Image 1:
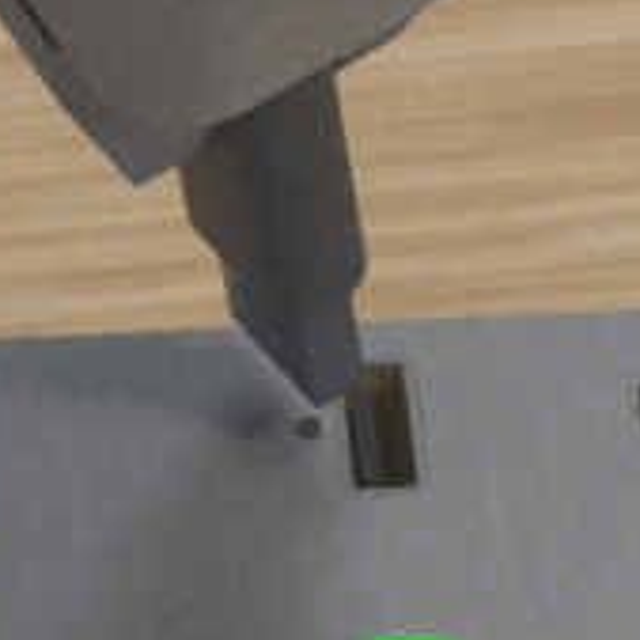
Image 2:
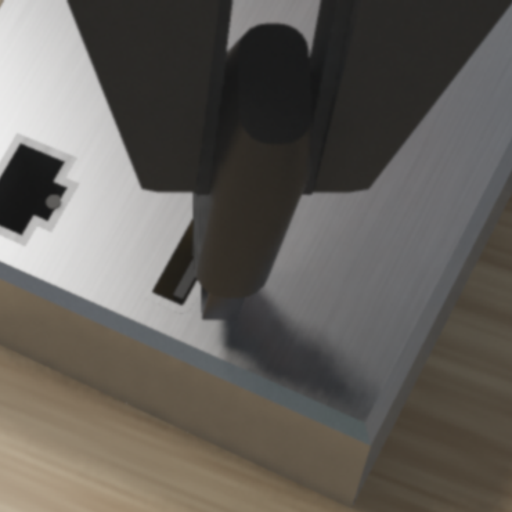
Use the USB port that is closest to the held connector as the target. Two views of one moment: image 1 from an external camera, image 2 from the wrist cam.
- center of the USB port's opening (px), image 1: (378,426)
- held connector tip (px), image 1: (298,349)
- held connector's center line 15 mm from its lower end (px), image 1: (272,214)
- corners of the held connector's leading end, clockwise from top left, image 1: (228,316), (279,287), (369,382), (318,412)
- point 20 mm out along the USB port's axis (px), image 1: (389,242)
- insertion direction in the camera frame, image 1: [-0.03, 0.69, 0.72]
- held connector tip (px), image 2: (218,275)
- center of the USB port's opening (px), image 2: (188,260)
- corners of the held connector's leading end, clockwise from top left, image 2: (199,229), (235,229), (237,321), (200,321)
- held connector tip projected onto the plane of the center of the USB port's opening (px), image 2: (219,295)
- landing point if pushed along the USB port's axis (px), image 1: (296,401)
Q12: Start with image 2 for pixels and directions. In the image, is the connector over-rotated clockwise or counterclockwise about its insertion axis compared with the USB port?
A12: counterclockwise
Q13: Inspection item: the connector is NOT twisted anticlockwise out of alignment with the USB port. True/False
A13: False
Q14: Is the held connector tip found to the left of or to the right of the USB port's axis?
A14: right
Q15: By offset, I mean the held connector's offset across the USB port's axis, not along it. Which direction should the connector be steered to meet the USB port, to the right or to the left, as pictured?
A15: It should be steered to the left.
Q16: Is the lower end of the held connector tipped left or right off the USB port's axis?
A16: left
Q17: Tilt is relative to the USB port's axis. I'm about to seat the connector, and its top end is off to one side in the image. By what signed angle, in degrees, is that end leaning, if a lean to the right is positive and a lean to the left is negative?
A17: 8°
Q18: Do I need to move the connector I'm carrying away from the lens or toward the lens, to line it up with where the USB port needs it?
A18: I need to move it away from the lens.
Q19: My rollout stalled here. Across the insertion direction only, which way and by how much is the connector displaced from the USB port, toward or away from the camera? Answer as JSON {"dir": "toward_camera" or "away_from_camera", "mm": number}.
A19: {"dir": "toward_camera", "mm": 5.4}
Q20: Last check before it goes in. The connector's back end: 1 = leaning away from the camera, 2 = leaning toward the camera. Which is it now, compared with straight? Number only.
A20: 2
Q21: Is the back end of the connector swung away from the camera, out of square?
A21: No
